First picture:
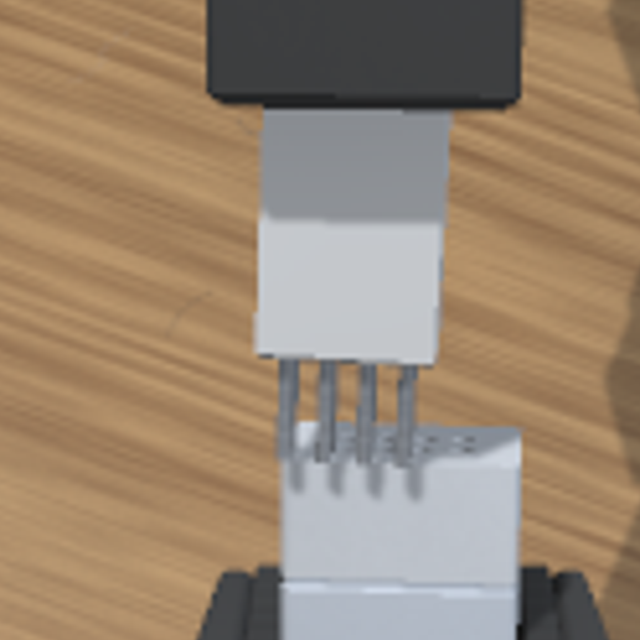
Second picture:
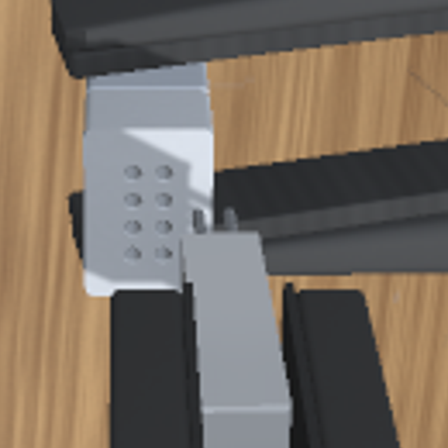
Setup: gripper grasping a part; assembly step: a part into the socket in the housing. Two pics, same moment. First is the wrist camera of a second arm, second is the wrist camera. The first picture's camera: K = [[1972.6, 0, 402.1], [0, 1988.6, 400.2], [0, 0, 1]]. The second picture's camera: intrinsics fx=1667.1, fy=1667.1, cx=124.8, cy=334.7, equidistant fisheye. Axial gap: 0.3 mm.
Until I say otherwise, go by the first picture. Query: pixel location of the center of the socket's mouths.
(405, 443)
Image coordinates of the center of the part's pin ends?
(345, 457)
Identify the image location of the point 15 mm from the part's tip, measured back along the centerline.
(354, 225)
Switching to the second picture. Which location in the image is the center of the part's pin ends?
(212, 254)
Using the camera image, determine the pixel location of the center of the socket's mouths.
(148, 215)
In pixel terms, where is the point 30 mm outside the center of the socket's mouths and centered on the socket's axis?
(153, 425)
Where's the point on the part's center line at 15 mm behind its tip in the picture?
(224, 345)
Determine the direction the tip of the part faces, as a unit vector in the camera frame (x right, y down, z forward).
[-0.02, -0.50, 0.86]
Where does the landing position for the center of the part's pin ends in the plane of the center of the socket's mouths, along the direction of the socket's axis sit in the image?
(212, 252)
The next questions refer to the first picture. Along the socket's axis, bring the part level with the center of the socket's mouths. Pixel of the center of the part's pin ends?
(344, 462)
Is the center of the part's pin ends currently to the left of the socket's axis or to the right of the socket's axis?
Left
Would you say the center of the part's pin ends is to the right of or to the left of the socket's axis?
Left
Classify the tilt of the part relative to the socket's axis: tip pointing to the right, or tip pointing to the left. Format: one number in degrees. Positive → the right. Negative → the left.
-2
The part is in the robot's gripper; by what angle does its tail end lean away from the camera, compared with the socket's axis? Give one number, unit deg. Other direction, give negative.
-1
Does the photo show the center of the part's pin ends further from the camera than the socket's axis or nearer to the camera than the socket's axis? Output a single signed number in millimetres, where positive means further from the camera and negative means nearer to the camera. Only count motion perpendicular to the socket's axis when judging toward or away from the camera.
-5.1
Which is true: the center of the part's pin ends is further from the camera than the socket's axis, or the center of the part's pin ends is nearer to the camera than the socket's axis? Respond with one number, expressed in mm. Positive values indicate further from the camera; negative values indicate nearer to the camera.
-5.1
